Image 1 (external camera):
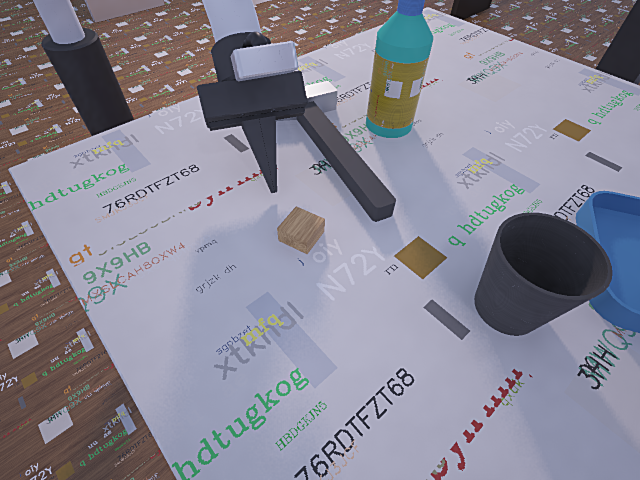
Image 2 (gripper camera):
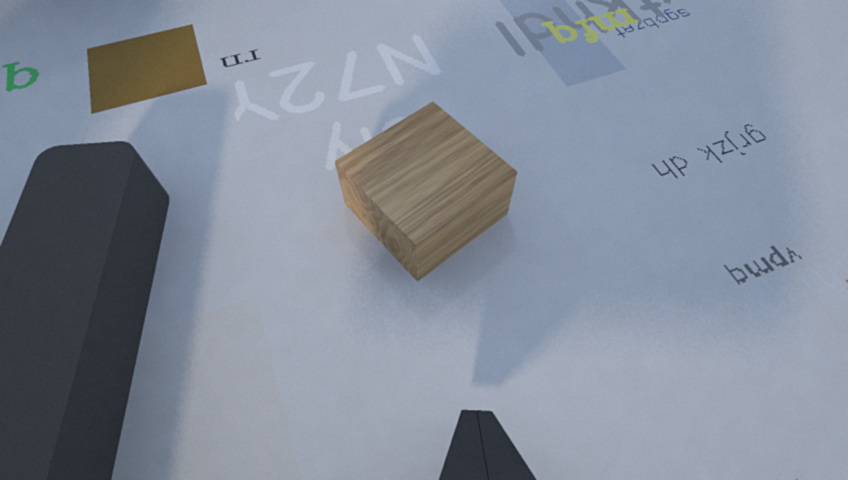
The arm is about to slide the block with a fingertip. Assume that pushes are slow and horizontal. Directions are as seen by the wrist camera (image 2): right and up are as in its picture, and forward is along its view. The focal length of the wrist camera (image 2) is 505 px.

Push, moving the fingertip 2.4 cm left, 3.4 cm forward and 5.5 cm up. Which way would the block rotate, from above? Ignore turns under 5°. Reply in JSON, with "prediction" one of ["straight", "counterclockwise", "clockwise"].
{"prediction": "clockwise"}

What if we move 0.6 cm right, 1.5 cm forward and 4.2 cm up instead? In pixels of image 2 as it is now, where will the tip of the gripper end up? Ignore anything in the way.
[494, 237]

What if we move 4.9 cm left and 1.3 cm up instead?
[261, 361]
